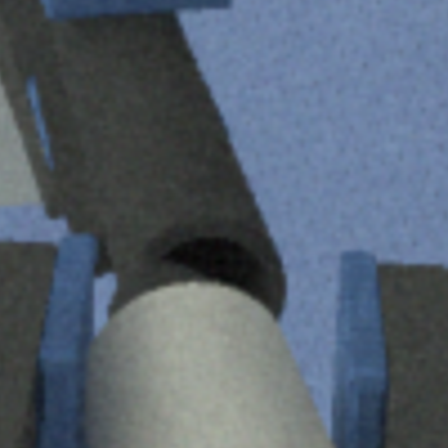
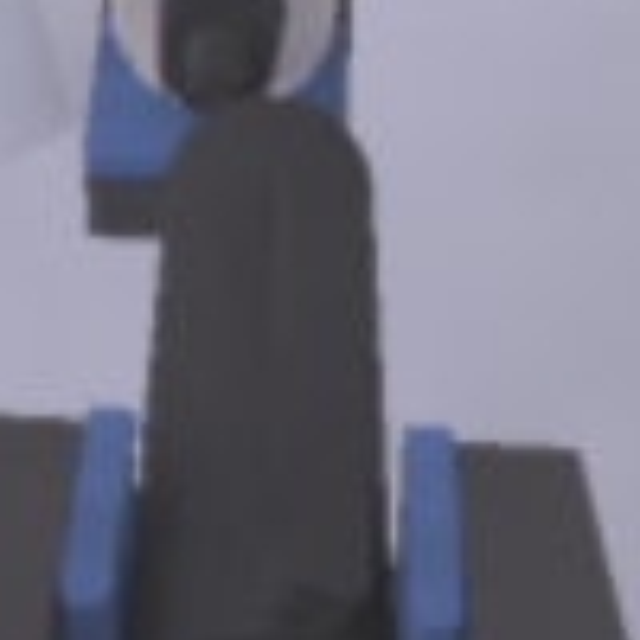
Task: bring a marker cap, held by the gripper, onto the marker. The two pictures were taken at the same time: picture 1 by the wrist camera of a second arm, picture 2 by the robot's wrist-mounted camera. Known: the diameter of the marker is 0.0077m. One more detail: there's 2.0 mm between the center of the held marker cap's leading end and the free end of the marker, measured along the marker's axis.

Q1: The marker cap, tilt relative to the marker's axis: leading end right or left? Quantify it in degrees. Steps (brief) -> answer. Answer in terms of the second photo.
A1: Leading end at (269, 189)
30 mm back along its center line: (262, 485)
If it were straight, that would be at (254, 467)
The difference has a component of 9.4 px right
At about 22.48 px/mm, that's 9.4 / 22.48 = 0.4 mm
Its back end leans asin(0.4 / 30) = 1° that way, so its leading end points left
So: left, 1°
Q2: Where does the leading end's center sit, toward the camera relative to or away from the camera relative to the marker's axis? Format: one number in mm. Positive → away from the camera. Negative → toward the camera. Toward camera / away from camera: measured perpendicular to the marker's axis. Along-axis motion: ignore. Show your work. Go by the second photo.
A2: The second photo: leading end at (269, 189), marker at (213, 93)
The first photo: leading end at (206, 296), marker at (146, 272)
Let g be the gap along the axis, d the offset away from the second photo's camera, and s the offset to the right in the second photo
s ≈ 3.5 mm
In the second photo it looks 4.7 mm out along the axis: 0.38 g + 0.93 d - 0.03 s = 4.7
In the first photo it looks -2.9 mm out along the axis: 0.51 g - 0.23 d - 0.83 s = -2.9
Solving: g = 2.0 mm, d = 4.4 mm
So: 4.4
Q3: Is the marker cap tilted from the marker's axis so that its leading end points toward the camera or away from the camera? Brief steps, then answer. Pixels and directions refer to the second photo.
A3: Leading end at (269, 189)
30 mm back along its center line: (262, 485)
If it were straight, that would be at (254, 467)
The difference has a component of 17.6 px away from the camera
At about 20.83 px/mm, that's 17.6 / 20.83 = 0.8 mm
Its back end leans asin(0.8 / 30) = 2° that way, so its leading end points toward the camera
So: toward
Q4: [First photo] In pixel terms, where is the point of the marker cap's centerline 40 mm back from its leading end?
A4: (125, 60)
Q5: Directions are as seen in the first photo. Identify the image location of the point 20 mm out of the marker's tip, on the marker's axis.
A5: (99, 137)
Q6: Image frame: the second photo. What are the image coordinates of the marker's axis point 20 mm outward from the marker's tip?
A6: (196, 251)
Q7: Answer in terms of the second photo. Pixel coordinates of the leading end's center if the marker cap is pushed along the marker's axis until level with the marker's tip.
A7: (270, 174)
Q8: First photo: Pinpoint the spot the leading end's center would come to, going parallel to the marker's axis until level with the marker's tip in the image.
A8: (212, 312)
